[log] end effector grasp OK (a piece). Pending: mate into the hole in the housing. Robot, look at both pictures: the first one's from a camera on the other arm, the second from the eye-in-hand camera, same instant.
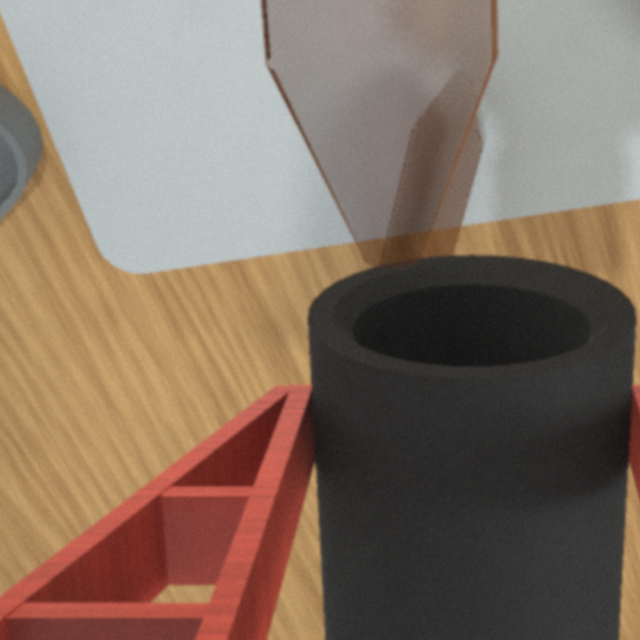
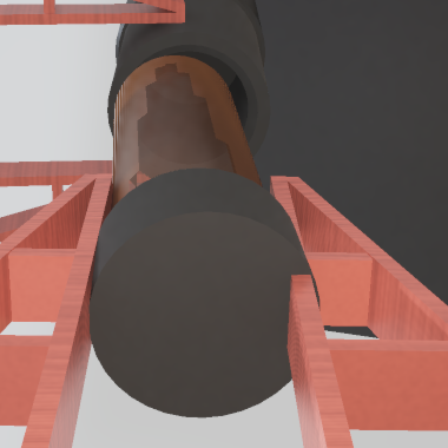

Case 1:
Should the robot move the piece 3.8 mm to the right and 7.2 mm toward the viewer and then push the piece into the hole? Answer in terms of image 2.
No. That move goes the wrong way. Tilt the piece's rear end 3.6° to the left, pivoting on its tip. Shift the piece 3.8 mm to the right and 7.2 mm away from the viewer. Then slide it straight in.
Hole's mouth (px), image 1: (472, 310)
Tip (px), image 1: (392, 259)
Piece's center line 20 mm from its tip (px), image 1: (381, 37)
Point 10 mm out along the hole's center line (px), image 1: (472, 210)
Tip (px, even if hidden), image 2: (170, 85)
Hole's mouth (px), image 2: (189, 112)
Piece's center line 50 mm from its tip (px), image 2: (184, 180)
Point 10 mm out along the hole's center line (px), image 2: (188, 129)
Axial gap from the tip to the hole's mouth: 6.5 mm
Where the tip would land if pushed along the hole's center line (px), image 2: (170, 75)
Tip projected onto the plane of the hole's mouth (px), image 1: (394, 324)
